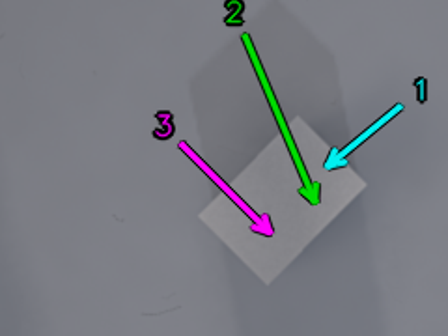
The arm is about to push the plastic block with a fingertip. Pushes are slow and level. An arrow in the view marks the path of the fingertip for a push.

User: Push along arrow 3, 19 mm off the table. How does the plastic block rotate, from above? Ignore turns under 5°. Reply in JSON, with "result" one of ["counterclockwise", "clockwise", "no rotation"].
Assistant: {"result": "counterclockwise"}
